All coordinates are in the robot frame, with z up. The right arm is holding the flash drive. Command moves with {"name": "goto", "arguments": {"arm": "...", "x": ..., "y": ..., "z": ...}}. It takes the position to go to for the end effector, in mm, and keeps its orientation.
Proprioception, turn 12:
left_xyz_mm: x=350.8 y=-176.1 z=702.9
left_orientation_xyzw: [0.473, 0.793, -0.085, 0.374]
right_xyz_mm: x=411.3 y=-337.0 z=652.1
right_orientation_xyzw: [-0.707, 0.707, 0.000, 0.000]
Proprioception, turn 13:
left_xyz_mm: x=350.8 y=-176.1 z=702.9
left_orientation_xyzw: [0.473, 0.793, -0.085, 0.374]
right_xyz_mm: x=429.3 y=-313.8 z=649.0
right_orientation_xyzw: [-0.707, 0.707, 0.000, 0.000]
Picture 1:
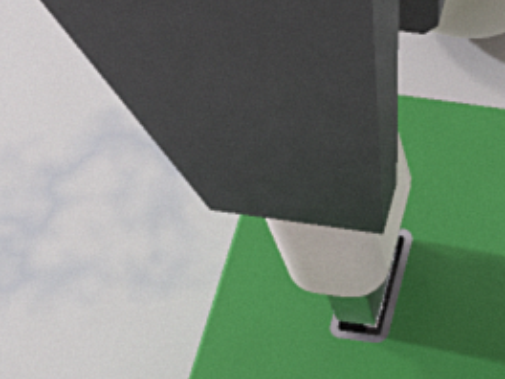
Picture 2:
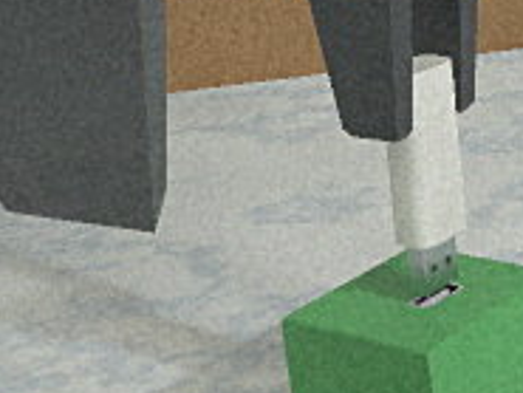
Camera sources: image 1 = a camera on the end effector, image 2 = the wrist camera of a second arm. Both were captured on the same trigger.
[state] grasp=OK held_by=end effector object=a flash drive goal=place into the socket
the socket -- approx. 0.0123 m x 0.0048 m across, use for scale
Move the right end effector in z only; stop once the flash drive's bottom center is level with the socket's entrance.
{"name": "goto", "arguments": {"arm": "right", "x": 429.3, "y": -313.8, "z": 646.8}}
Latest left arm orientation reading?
[0.473, 0.793, -0.085, 0.374]
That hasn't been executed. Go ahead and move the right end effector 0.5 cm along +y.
{"name": "goto", "arguments": {"arm": "right", "x": 429.3, "y": -308.8, "z": 649.0}}
